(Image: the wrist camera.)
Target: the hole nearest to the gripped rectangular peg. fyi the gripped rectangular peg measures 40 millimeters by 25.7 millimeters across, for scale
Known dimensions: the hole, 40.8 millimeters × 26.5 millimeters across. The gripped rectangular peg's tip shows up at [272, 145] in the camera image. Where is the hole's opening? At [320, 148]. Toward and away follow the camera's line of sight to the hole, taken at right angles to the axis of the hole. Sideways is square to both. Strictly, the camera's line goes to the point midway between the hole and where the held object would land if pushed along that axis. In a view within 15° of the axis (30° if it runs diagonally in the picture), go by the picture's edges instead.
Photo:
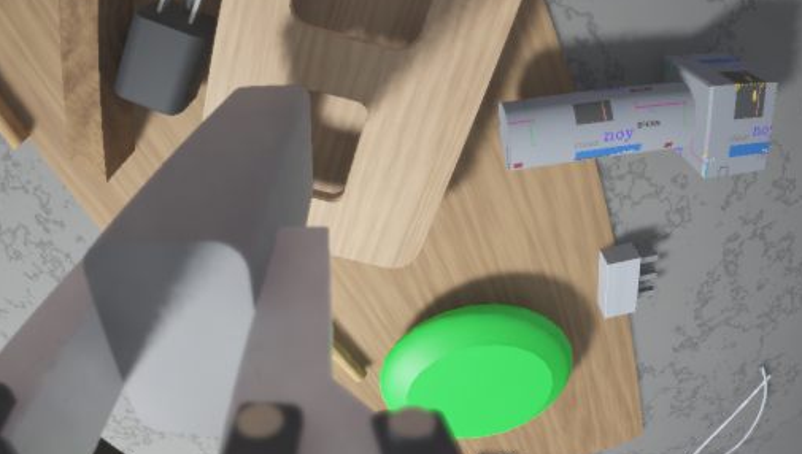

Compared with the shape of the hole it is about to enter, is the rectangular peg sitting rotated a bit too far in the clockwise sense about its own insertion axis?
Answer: No
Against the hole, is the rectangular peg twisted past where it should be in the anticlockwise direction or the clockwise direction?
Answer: anticlockwise
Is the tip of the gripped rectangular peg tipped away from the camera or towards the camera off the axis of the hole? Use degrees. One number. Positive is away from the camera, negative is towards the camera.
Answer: 6
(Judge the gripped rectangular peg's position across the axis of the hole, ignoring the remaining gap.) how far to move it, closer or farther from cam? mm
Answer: farther, 5 mm
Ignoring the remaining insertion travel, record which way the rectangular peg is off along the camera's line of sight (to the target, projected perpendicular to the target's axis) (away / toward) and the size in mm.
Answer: Toward, 5 mm
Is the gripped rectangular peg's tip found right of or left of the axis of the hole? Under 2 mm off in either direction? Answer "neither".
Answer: left
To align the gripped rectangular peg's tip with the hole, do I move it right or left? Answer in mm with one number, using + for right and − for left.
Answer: 16
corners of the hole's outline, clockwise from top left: [296, 87], [370, 106], [341, 203], [274, 186]
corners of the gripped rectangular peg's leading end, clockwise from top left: [228, 87], [309, 83], [314, 200], [239, 202]
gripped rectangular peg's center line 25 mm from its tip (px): [258, 173]
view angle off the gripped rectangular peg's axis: 21°
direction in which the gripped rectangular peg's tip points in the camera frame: [-0.01, -0.52, 0.85]
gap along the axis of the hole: 20 mm
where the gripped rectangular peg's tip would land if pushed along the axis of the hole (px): [282, 123]
